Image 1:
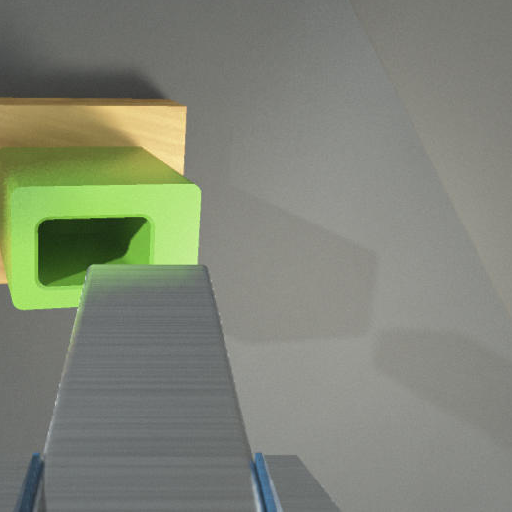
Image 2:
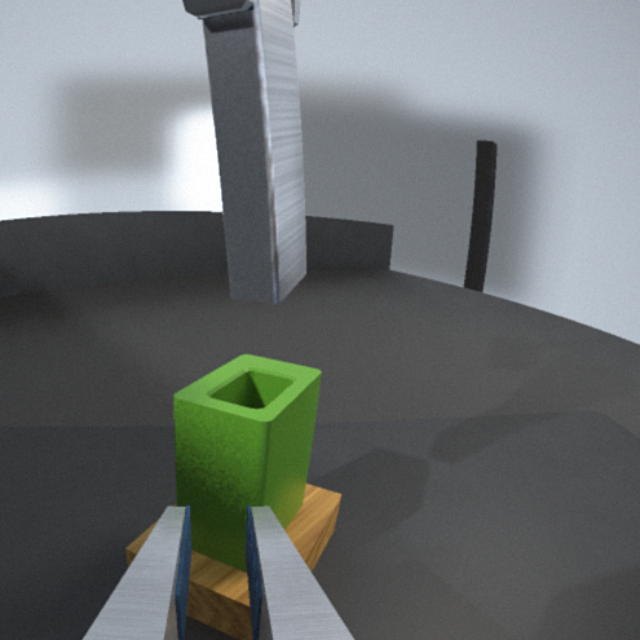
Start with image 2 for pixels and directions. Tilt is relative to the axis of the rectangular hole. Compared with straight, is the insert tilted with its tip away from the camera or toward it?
It's tilted with its tip away from the camera.

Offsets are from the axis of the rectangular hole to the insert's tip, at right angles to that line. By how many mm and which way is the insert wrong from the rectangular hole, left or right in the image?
3.5 mm right

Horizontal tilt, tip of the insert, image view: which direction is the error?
Right

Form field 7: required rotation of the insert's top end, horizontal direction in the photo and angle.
Right, 6°

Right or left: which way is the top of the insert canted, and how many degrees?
Left, 6 degrees

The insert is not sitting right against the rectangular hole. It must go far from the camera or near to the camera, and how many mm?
Near to the camera, by 5.2 mm.

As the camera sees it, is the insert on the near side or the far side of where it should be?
the far side

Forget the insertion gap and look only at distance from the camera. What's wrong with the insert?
Too far from the camera.

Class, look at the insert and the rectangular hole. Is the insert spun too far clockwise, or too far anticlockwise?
anticlockwise

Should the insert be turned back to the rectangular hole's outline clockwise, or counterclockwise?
clockwise

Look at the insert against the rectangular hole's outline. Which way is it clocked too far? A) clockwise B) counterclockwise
B
